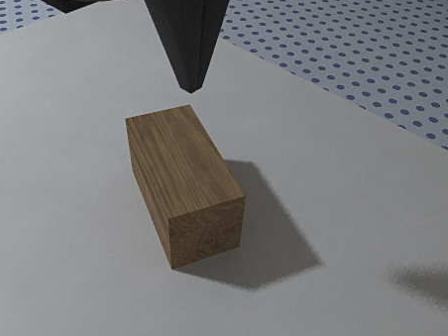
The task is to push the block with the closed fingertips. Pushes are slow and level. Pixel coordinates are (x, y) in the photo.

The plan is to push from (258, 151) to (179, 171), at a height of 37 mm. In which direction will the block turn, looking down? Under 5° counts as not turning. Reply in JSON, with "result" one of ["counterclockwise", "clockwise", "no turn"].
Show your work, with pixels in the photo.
In the photo, it goes mostly left.
The center of mass is at (181, 181). Projected to the push's height, it's at (180, 171).
The push's line passes through the center of mass.
Pushing left, through the center of mass, slides it with almost no turn.
Answer: {"result": "no turn"}
